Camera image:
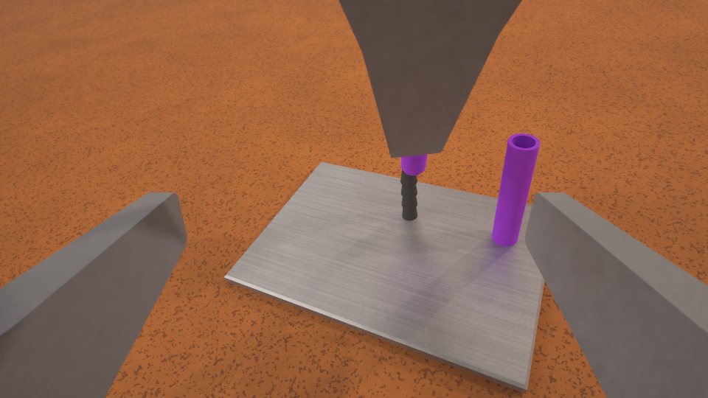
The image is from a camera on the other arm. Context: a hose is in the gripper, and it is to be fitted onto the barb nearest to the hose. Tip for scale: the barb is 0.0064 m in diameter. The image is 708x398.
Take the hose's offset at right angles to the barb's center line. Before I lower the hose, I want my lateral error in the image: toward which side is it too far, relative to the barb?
The right.

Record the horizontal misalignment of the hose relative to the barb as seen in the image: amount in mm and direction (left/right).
1.7 mm right

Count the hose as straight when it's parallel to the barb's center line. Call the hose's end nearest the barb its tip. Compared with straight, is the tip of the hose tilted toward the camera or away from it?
The tip is tilted 25° away from the camera.

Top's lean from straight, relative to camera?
25° toward the camera.
